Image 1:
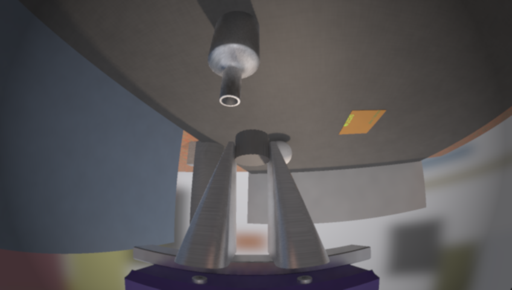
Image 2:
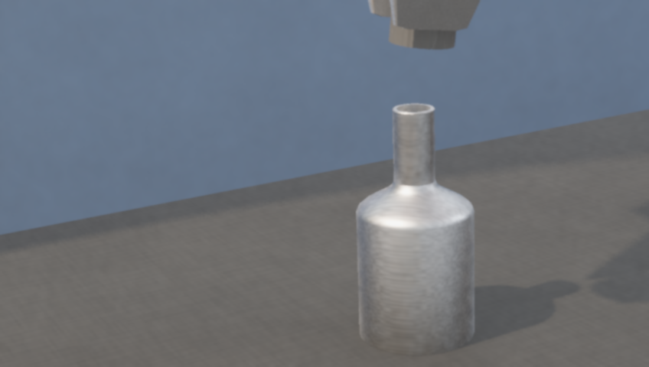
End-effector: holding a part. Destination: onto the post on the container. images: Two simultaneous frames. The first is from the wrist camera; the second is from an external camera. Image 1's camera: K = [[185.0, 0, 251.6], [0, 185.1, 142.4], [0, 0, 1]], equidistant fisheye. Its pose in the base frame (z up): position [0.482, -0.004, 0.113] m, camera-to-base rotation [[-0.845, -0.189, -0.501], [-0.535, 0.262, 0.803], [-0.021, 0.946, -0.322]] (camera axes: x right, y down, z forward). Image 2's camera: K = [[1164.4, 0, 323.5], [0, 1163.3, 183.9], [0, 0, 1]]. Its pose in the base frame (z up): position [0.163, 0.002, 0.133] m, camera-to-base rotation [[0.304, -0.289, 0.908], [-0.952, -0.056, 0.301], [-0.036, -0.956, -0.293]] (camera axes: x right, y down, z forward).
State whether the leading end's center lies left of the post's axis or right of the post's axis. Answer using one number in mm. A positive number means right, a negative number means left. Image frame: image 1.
12
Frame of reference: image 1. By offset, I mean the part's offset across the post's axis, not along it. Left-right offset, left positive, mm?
-12 mm
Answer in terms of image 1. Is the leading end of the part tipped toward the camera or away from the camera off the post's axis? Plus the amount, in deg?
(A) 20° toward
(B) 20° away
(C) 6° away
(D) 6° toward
C
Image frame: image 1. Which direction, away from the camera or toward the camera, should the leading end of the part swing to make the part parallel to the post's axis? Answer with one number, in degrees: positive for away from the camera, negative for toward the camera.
-6
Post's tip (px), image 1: [229, 101]
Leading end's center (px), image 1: [252, 137]
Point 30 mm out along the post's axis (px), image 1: [225, 158]
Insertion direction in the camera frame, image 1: [0.02, -0.95, 0.32]
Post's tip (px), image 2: [413, 108]
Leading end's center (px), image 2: [421, 43]
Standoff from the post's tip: 19 mm
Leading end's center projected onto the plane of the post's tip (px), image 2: [422, 119]
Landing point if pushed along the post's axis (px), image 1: [252, 103]
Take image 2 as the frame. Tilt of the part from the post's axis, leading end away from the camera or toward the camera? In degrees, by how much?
Toward, 1°
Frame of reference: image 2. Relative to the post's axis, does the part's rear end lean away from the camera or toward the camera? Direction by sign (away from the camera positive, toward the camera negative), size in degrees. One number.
1
